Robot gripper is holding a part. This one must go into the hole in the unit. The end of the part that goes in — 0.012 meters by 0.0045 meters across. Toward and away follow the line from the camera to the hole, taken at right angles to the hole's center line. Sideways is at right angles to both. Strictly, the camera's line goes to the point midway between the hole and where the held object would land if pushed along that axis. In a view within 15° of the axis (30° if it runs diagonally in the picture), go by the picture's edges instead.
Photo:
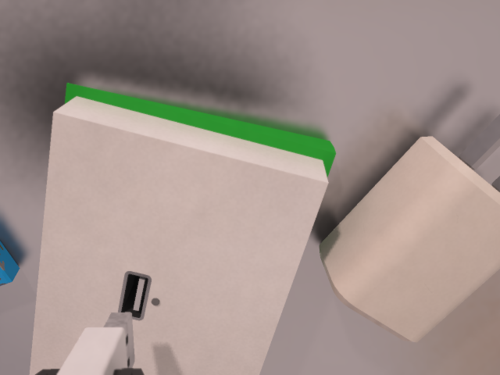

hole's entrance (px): [134, 296]
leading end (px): [123, 336]
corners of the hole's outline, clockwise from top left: [128, 273], [148, 278], [140, 318], [120, 313]
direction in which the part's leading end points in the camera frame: [-0.01, -0.25, 0.97]
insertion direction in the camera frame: [0.04, -0.42, 0.91]
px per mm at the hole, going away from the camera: 3.3
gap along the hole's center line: 14.0 mm
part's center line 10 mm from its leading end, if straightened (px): [109, 371]
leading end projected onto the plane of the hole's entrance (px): [139, 297]

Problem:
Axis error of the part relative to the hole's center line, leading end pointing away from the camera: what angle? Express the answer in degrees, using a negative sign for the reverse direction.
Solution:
+11

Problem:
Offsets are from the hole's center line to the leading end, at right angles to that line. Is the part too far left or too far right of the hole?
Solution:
right

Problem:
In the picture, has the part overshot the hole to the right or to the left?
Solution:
It has overshot to the right.

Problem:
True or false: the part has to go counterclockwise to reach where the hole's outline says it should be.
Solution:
False.

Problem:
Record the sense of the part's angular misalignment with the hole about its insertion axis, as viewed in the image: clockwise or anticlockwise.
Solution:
anticlockwise
